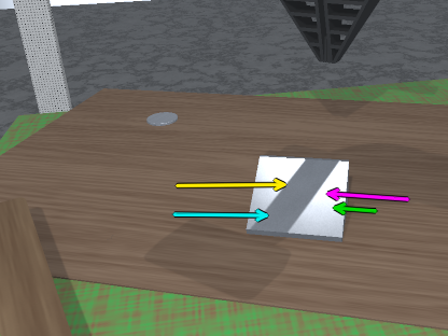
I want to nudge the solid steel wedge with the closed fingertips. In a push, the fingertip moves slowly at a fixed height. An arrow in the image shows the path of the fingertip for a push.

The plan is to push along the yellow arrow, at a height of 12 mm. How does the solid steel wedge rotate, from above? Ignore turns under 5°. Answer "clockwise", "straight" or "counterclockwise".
clockwise
